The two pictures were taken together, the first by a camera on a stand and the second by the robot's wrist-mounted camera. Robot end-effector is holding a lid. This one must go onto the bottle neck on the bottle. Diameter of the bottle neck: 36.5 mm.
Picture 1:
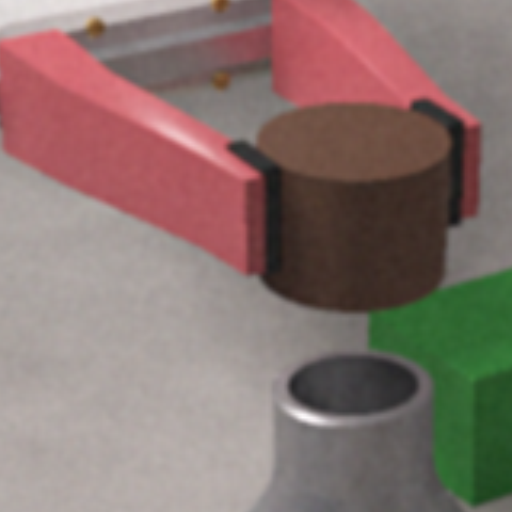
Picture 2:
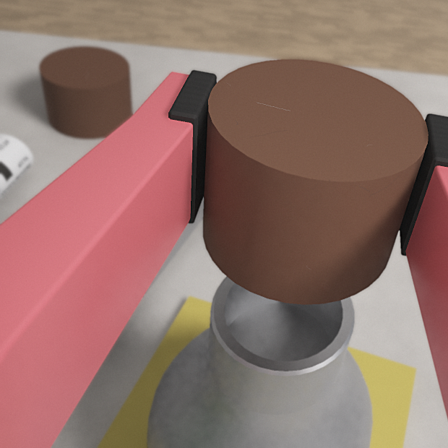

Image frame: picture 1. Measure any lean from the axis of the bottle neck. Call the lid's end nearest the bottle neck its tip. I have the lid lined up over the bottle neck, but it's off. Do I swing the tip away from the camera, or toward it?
Toward the camera.
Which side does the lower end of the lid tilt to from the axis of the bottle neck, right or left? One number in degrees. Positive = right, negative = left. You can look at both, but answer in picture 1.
-1
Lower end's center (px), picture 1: [351, 269]
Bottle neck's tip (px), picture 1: [353, 384]
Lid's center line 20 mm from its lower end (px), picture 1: [352, 187]
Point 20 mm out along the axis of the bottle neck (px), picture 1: [352, 304]
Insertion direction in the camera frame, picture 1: [0.00, 0.91, 0.41]
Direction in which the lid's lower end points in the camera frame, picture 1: [-0.03, 0.90, 0.43]
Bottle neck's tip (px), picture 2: [285, 308]
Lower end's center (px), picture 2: [300, 230]
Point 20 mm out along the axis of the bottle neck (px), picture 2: [295, 256]
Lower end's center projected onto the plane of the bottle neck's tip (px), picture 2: [285, 308]
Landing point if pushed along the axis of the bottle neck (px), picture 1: [353, 384]
